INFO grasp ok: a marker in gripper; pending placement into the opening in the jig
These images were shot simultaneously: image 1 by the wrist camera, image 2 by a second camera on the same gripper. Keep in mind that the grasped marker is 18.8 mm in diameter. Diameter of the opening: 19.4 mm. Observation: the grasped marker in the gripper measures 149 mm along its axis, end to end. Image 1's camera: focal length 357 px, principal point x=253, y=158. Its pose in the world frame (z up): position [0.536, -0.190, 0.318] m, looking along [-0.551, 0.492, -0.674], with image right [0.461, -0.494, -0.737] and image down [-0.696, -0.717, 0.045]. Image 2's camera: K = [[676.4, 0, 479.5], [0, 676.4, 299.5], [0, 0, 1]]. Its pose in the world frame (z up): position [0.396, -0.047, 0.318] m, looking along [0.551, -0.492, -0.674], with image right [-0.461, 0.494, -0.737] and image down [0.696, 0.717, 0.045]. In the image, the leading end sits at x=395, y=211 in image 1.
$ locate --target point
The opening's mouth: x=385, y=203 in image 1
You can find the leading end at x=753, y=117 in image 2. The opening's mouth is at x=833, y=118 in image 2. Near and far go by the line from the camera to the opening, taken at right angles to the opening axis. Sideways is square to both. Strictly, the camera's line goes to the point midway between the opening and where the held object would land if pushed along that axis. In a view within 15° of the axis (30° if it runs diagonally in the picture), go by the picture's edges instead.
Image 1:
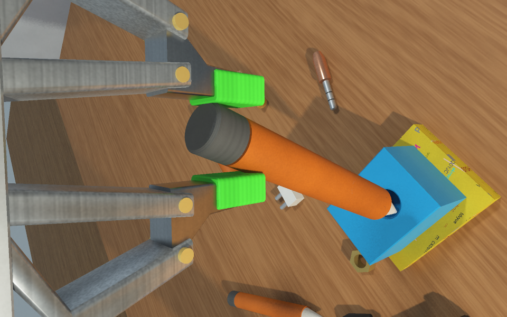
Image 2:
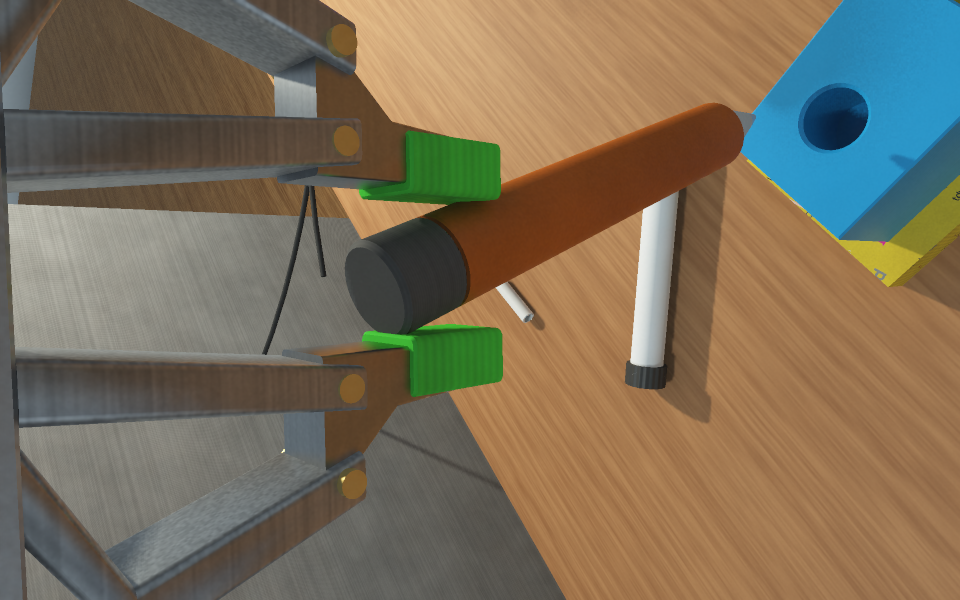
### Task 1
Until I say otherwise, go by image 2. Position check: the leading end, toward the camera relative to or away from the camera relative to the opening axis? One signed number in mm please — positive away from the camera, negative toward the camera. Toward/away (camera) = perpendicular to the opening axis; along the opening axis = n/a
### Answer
+14.9
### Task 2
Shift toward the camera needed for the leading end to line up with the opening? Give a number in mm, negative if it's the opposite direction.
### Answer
+14.9
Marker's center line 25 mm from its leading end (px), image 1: x=376, y=203
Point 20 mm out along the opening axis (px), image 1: x=370, y=207
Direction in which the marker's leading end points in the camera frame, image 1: [0.69, 0.29, 0.66]
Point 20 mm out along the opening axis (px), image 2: x=807, y=109
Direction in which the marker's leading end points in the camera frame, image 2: [0.70, -0.37, 0.61]
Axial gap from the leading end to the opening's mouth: 19.8 mm
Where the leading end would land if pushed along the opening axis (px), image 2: x=780, y=125
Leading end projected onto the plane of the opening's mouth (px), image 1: x=409, y=207
